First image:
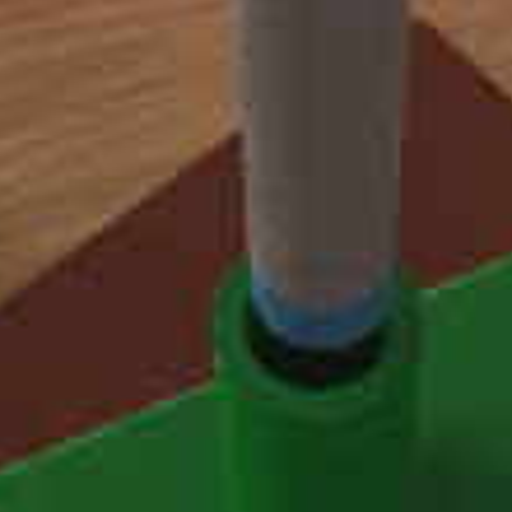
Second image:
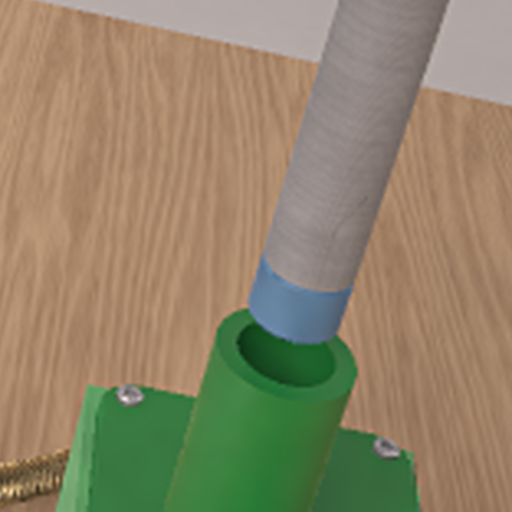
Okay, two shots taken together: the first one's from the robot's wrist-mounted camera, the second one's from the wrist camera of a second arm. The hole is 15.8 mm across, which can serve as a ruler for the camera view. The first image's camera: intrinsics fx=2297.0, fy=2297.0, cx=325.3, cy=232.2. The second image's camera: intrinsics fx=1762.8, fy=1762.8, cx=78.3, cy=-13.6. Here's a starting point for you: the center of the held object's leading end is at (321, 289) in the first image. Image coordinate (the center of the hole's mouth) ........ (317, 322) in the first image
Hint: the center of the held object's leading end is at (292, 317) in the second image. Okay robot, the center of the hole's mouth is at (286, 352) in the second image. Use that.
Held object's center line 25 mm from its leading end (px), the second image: (335, 182)
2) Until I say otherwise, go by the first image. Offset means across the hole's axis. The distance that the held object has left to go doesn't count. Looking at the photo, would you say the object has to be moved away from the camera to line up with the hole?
No
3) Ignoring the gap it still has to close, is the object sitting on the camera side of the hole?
No
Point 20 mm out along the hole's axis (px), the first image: (317, 236)
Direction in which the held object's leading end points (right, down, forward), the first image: [0.00, 0.45, 0.89]
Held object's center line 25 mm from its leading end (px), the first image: (321, 174)
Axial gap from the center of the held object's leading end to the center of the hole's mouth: 6 mm
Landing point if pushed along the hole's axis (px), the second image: (282, 348)
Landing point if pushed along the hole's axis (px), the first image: (321, 314)
